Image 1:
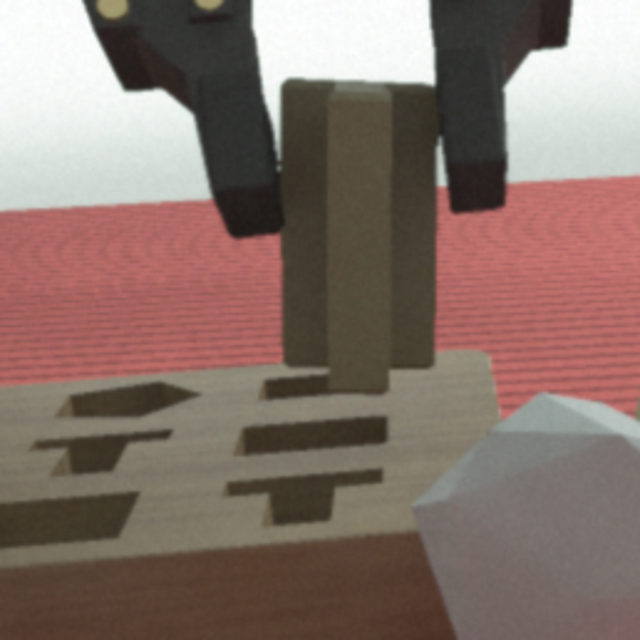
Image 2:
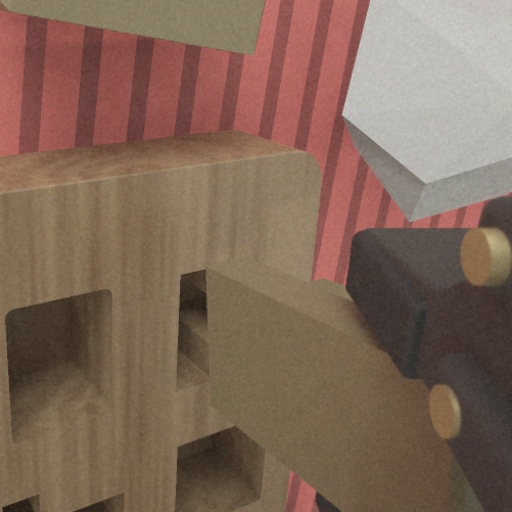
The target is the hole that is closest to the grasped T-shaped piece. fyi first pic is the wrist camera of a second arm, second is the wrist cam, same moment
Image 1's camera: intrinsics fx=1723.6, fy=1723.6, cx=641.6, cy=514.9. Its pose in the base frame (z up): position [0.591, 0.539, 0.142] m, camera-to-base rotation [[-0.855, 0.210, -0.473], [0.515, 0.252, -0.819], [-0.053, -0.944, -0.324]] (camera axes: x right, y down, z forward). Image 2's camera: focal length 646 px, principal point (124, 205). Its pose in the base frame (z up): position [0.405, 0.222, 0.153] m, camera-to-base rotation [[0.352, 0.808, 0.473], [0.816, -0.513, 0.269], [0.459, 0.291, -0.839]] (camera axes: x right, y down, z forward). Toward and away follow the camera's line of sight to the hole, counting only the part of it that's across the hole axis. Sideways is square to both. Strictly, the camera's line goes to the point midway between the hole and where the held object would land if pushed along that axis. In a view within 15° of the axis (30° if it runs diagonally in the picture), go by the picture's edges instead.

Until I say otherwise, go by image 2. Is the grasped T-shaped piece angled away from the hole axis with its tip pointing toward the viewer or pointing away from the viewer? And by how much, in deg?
Away, 4°
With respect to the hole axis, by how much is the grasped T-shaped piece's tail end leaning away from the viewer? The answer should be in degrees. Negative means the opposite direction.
-4
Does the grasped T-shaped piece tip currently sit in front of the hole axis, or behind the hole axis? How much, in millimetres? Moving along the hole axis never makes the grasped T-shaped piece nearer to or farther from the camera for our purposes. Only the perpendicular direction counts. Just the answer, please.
In front, 13.1 mm
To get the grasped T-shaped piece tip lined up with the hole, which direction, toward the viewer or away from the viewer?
Away
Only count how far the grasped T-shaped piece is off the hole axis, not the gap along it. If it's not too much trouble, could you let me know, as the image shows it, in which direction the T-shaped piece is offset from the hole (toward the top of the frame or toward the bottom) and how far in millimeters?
Toward the top of the frame, 4.3 mm
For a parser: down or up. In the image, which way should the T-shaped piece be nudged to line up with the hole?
down
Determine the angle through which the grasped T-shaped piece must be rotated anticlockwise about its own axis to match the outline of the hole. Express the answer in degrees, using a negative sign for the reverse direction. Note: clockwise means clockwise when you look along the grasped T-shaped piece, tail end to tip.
-1
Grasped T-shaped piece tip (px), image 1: (359, 377)
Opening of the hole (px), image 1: (300, 498)
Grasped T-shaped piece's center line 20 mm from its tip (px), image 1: (359, 262)
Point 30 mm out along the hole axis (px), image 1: (279, 326)
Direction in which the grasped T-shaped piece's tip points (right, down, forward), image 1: [-0.05, 0.95, 0.31]
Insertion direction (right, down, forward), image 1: [0.05, 0.94, 0.32]
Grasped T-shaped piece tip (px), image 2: (264, 317)
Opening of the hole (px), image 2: (232, 320)
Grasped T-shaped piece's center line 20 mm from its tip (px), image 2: (346, 360)
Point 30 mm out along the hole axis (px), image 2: (332, 394)
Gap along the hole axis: 18.5 mm
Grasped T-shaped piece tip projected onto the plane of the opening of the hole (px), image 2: (207, 278)
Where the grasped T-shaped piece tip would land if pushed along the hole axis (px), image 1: (370, 479)
